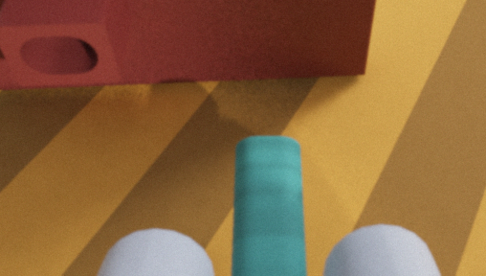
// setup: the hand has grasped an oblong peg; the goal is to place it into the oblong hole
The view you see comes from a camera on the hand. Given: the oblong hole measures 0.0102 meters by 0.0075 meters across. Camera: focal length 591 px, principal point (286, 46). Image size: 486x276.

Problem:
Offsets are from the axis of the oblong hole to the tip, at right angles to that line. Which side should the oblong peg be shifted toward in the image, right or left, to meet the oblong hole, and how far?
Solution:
Left, 29 mm
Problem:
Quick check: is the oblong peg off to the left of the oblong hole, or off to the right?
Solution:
It's off to the right.
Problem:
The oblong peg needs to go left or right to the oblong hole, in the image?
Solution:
Left
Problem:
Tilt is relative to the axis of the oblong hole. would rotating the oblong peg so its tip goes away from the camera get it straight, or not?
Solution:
yes
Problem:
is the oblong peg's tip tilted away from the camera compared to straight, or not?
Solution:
no
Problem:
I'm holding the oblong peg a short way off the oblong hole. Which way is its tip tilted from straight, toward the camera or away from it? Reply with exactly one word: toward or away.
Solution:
toward
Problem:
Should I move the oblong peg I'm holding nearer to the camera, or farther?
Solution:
I should move it nearer.
